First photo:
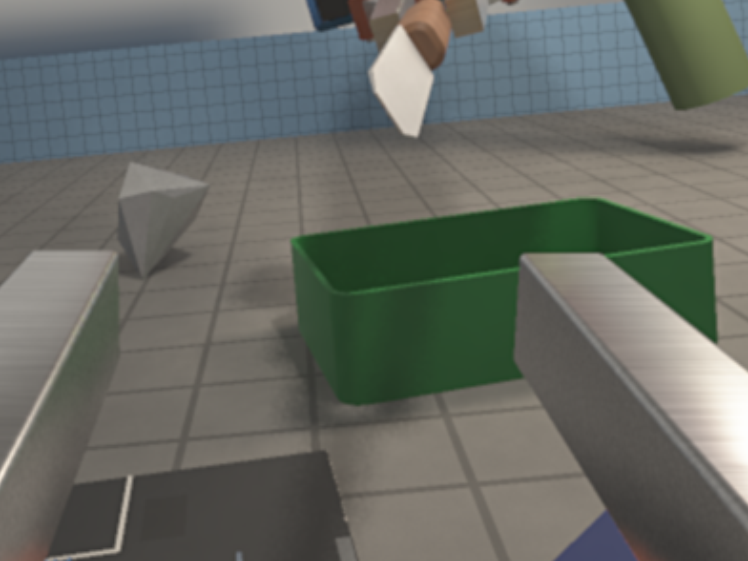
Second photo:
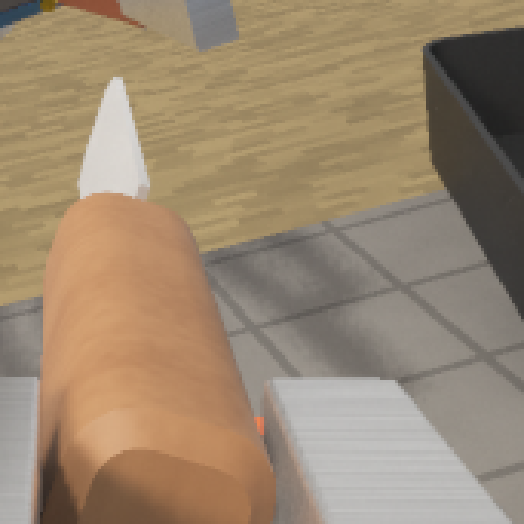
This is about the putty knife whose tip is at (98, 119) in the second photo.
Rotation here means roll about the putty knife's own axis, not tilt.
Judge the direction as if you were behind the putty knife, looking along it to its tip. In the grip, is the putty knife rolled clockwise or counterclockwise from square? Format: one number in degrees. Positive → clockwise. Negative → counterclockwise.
17
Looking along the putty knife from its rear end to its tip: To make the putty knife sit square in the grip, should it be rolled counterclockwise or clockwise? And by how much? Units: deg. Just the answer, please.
17° counterclockwise
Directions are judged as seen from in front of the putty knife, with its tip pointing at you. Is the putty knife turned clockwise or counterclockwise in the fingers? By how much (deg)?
17° counterclockwise
